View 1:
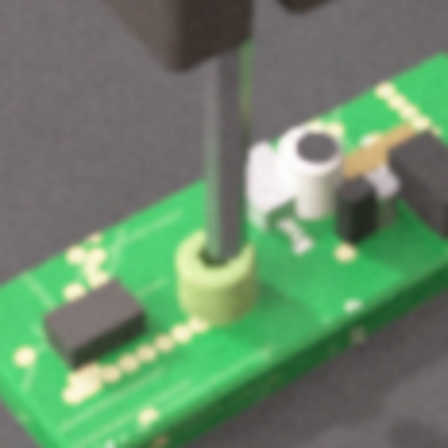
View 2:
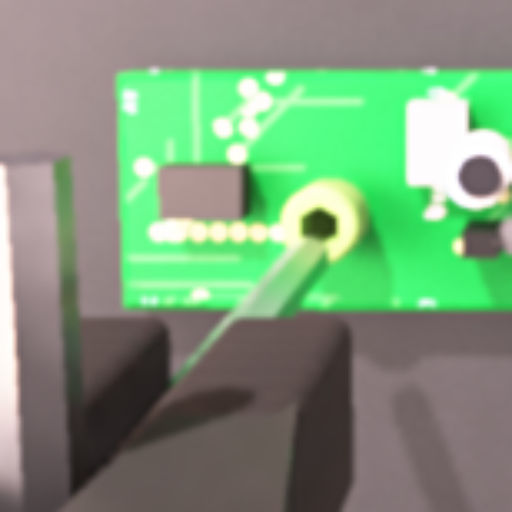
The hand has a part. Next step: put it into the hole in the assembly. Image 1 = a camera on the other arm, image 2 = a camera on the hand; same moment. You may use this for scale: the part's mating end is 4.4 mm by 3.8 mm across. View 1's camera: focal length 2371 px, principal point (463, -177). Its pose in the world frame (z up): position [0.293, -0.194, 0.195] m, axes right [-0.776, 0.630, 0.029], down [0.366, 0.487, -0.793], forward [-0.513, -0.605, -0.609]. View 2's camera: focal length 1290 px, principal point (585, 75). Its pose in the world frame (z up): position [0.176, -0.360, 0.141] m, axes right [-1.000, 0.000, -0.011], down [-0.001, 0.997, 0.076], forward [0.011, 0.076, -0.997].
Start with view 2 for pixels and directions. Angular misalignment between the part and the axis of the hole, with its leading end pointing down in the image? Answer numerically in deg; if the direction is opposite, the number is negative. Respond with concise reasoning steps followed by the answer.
Leading end at (309, 256)
10 mm back along its center line: (286, 285)
If it were straight, that would be at (285, 279)
The difference has a component of 5.4 px down in the image
At about 10.67 px/mm, that's 5.4 / 10.67 = 0.5 mm
Its back end leans asin(0.5 / 10) = 3° that way, so its leading end points up in the image
Answer: -3

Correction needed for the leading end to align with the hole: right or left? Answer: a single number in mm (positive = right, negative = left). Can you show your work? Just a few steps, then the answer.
Leading end at (309, 256), hole at (319, 226)
Gap along the axis ≈ 3.3 mm
Pushed straight in, it lands at (317, 249)
Its miss has a component of 2.5 px left
Scale that way ≈ 9.79 px/mm
Offset = 2.5 / 9.79 = 0.3 mm
Answer: 0.3

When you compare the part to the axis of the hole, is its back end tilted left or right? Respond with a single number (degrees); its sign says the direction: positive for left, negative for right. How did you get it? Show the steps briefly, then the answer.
Leading end at (309, 256)
10 mm back along its center line: (286, 285)
If it were straight, that would be at (285, 279)
The difference has a component of 1.2 px right
At about 10.87 px/mm, that's 1.2 / 10.87 = 0.1 mm
Its back end leans asin(0.1 / 10) = 1° that way, so its leading end points left
Answer: -1
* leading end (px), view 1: (226, 247)
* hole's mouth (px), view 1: (216, 254)
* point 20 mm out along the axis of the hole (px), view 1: (209, 114)
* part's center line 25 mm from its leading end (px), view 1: (228, 73)
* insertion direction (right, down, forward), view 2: [0.01, -0.08, 1.00]
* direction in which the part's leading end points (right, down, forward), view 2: [0.00, -0.13, 0.99]
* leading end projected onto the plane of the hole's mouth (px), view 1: (227, 269)
